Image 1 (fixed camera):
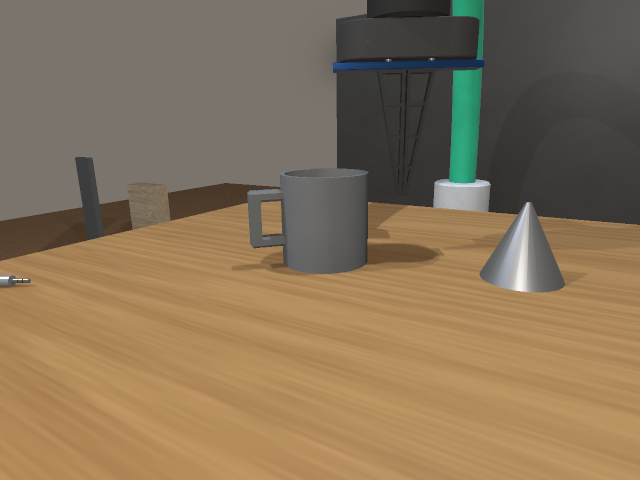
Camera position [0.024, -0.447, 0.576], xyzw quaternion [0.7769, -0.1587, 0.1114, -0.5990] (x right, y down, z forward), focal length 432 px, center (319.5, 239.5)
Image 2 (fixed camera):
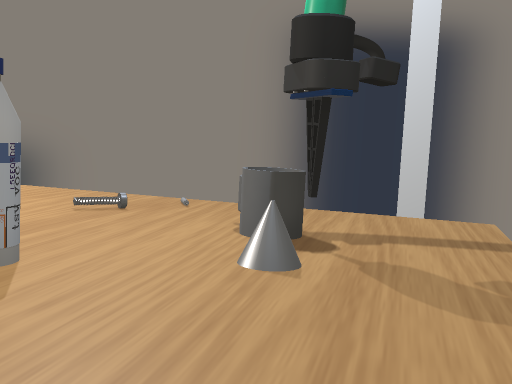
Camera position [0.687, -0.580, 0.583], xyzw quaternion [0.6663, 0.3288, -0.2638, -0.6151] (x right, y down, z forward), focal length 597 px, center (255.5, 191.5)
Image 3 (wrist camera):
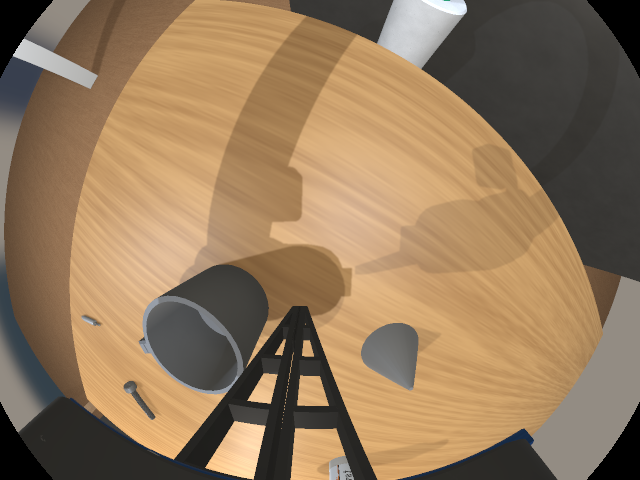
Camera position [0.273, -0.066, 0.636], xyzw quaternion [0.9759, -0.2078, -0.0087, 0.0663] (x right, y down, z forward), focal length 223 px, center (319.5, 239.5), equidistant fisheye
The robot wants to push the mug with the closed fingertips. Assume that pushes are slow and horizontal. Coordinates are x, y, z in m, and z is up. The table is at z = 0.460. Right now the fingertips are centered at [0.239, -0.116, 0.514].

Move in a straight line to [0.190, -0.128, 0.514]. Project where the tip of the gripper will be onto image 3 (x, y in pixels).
[243, 348]

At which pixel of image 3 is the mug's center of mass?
[208, 321]

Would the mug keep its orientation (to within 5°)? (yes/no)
no

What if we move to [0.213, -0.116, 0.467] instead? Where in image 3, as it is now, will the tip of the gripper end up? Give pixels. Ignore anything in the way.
[276, 297]

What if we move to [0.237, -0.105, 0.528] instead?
[284, 306]

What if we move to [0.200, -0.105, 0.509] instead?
[239, 312]

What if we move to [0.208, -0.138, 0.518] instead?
[271, 356]

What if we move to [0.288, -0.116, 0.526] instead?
[381, 286]

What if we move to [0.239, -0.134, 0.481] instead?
[313, 311]
